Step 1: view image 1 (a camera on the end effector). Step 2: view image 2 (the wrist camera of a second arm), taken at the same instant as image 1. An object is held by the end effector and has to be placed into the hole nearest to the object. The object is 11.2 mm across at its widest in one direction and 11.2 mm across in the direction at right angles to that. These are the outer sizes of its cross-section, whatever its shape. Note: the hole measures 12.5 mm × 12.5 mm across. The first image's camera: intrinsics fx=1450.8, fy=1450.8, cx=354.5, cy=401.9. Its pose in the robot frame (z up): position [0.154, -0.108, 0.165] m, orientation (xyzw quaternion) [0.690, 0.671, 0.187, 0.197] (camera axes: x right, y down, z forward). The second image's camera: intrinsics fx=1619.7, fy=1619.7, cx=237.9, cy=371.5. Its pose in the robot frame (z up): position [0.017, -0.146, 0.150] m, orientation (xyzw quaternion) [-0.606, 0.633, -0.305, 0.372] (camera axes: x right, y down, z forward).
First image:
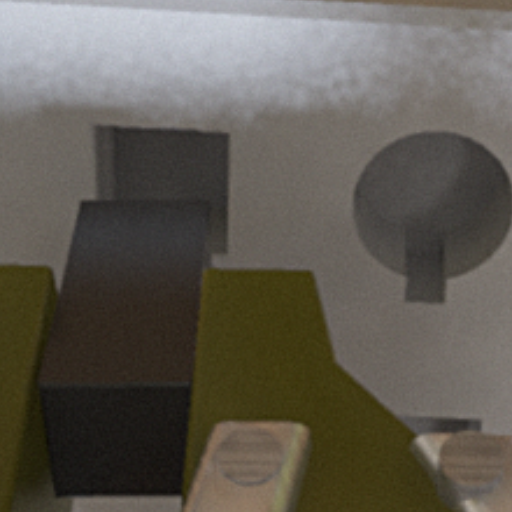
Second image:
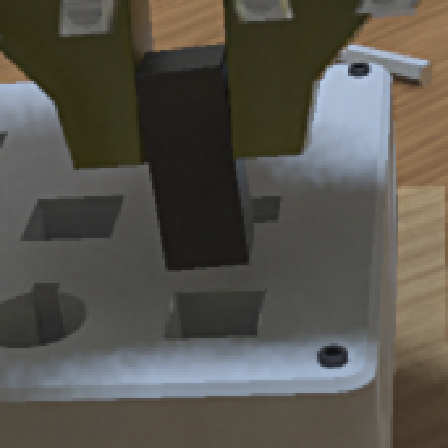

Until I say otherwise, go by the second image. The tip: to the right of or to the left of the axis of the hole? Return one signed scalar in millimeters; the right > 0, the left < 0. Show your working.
Tip at [211, 252], hole at [214, 312]
Gap along the axis ≈ 8.1 mm
Pushed straight in, it lands at [218, 303]
Its miss has a component of 4.3 px to the right
Scale that way ≈ 7.26 px/mm
Offset = 4.3 / 7.26 = 0.6 mm
Final answer: 0.6
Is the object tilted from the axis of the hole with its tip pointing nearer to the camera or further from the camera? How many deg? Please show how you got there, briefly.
If it were straight, the object would be seen about 62° from end-on
It's seen about 68° from end-on
Its back end leans 68 - 62 = 6° further from the camera, so its tip points nearer to the camera
Final answer: 6° nearer
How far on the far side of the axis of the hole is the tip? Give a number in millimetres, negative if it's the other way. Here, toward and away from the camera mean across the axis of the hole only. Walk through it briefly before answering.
The second image: tip at [211, 252], hole at [214, 312]
The first image: tip at [149, 253], hole at [162, 192]
Let g be the gap along the axis, d the offset away from the second image's camera, and s the offset to the right in the second image
s ≈ 0.6 mm
In the second image it looks 8.2 mm out along the axis: 0.86 g + 0.5 d = 8.2
In the first image it looks 5.5 mm out along the axis: 0.41 g + 0.82 d + 0.4 s = 5.5
Solving: g = 8.2 mm, d = 2.3 mm
Final answer: 2.3
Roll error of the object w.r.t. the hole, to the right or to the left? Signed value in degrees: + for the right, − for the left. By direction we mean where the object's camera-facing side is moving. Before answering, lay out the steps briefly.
Across its tip, its midline runs from [171, 256] to [252, 248]
Matched to the hole, that would run from [171, 255] to [252, 248]
So it's rolled about 2° to the right
Final answer: 2
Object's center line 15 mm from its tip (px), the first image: [135, 350]
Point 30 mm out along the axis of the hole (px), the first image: [115, 349]
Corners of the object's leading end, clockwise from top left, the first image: [80, 198], [209, 198], [214, 304], [92, 305]
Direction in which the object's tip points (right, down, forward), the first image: [-0.03, -0.61, 0.79]
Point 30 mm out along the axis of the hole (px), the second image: [189, 110]
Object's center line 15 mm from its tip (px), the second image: [195, 147]
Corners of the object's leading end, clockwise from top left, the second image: [175, 240], [255, 232], [249, 264], [166, 272]
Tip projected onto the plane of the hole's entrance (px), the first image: [160, 216]
